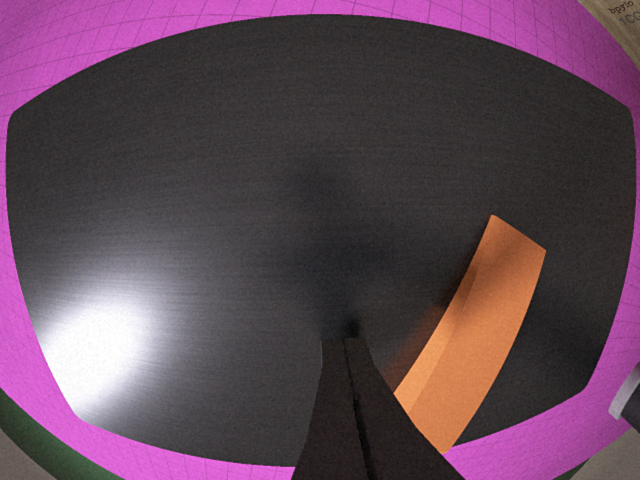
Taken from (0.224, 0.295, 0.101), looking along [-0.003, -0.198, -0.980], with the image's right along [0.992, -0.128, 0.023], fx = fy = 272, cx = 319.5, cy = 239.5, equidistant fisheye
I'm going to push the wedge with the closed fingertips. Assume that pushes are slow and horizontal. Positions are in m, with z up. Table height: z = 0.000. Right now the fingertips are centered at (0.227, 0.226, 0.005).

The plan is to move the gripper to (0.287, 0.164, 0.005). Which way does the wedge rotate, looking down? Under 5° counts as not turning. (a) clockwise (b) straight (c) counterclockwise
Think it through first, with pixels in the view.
The push goes from (343, 354) to (455, 414).
In the view, it goes mostly right.
The center of mass is at (455, 375).
The push's line passes below the center of mass.
Pushing right, below the center of mass, turns it counterclockwise.
Answer: c

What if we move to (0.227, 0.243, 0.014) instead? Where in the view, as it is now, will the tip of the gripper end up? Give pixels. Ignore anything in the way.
(341, 329)
